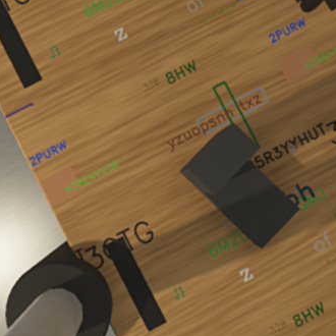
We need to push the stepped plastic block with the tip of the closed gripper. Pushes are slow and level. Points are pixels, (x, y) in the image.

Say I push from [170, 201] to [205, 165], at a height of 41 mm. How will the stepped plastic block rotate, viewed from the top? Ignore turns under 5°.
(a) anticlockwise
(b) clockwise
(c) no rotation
b
